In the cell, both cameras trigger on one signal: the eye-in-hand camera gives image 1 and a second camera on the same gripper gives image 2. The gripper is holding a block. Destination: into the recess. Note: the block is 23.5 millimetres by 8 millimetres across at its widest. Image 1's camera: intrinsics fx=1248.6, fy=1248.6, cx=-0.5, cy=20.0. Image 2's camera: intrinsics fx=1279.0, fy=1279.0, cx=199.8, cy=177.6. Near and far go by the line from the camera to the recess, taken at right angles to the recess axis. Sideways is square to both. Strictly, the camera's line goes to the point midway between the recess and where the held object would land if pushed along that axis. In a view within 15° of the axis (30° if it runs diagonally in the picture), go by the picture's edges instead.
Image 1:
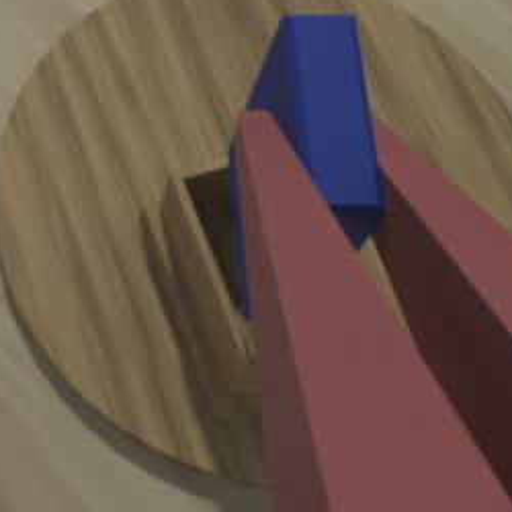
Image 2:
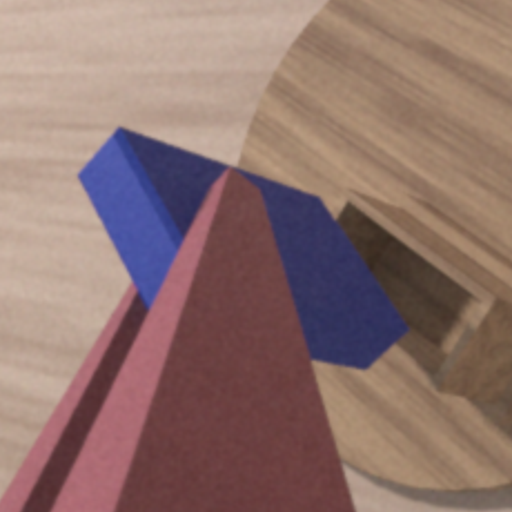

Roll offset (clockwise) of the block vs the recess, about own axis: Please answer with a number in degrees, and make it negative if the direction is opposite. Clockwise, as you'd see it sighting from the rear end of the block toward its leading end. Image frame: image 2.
16
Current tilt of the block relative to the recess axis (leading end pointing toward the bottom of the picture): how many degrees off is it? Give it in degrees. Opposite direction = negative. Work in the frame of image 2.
-1
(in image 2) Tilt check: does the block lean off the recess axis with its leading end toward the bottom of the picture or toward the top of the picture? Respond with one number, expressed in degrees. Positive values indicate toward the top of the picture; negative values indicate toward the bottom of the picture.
1
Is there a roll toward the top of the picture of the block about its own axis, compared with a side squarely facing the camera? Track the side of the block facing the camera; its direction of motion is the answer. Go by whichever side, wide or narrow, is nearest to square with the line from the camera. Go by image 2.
No
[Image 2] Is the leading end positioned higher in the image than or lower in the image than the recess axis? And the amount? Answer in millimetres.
1 mm lower
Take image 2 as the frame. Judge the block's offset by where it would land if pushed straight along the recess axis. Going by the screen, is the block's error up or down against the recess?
The error is down on the screen.
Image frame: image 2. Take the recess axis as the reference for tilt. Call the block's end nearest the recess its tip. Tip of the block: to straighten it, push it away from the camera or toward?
Toward
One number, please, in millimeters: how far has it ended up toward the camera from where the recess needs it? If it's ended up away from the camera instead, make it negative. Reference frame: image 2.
+1 mm
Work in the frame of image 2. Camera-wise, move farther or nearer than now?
Farther
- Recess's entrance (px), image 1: [254, 252]
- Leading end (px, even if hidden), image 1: [264, 235]
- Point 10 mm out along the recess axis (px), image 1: [267, 226]
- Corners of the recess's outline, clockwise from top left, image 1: [182, 178], [256, 157], [332, 332], [252, 356]
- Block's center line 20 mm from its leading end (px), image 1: [294, 179]
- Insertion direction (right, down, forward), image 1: [0.01, 0.51, 0.86]
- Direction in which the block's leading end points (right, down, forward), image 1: [0.00, 0.49, 0.87]
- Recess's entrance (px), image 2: [389, 284]
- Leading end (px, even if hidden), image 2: [345, 282]
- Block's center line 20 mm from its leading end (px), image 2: [250, 255]
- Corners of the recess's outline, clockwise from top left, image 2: [347, 200], [482, 301], [434, 376], [306, 269]
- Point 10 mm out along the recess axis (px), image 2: [346, 271]
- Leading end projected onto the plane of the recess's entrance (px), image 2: [391, 295]
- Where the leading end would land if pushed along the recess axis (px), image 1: [251, 262]
